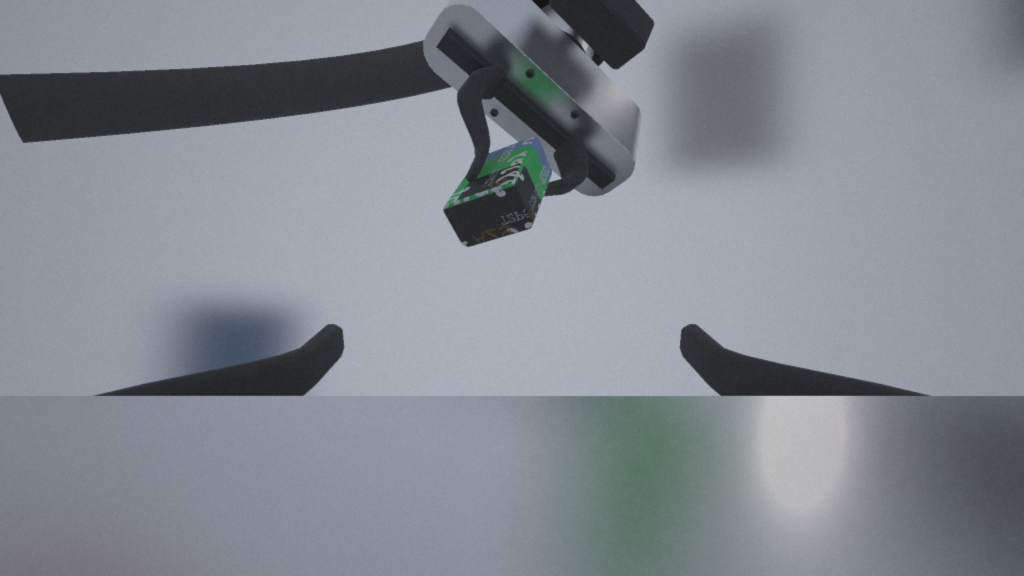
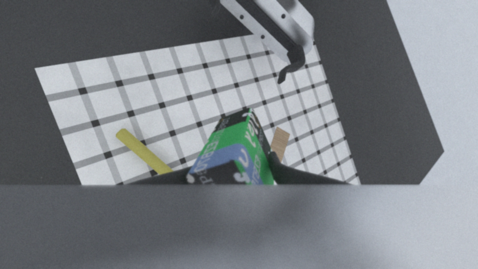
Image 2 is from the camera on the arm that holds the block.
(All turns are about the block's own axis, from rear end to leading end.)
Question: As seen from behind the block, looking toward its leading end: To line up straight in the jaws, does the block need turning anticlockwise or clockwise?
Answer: clockwise
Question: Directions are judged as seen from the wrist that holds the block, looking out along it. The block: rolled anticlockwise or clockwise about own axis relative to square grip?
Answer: anticlockwise
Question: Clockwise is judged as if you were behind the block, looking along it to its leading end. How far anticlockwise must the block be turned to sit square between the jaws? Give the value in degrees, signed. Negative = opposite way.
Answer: -25
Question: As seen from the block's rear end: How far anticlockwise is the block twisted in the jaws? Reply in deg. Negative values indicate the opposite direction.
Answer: 25
